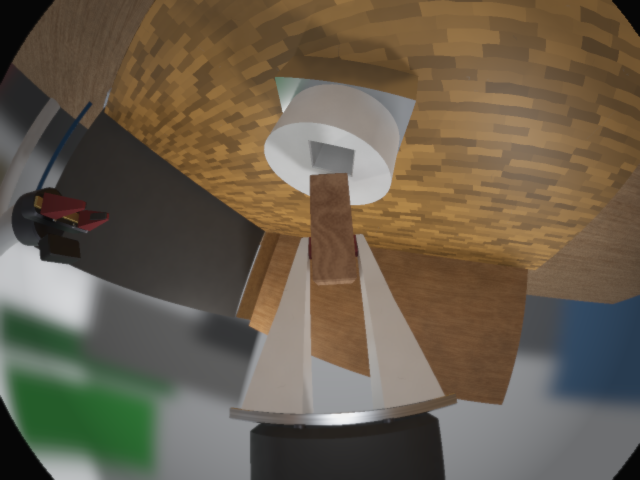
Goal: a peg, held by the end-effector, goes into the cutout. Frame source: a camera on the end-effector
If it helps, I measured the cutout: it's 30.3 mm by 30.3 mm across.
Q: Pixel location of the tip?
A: [328, 182]

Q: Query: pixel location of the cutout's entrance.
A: [331, 159]

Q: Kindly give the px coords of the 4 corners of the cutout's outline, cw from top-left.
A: [309, 141], [353, 150], [351, 176], [313, 167]

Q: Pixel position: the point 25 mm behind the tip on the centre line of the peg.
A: [330, 212]

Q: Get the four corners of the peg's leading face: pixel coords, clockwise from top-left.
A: [311, 174], [345, 172], [344, 188], [314, 190]

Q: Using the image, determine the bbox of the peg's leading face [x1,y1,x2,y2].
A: [311, 172, 345, 190]

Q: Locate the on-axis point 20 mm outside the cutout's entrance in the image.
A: [323, 181]

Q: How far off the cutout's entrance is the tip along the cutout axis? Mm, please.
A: 9.7 mm

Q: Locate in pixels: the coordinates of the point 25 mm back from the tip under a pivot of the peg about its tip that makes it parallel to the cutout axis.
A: [318, 210]

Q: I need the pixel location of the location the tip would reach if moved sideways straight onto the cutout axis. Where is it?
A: [327, 170]

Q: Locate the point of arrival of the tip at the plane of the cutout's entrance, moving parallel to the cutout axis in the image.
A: [332, 171]

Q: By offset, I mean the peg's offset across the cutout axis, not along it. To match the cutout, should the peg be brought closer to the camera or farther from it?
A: Closer

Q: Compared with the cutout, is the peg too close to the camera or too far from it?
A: Too far

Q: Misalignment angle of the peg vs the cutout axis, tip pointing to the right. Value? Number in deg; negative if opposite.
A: -20.1

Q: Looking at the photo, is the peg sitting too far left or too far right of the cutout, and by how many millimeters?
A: Too far right, 3.9 mm

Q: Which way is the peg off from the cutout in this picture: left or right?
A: right
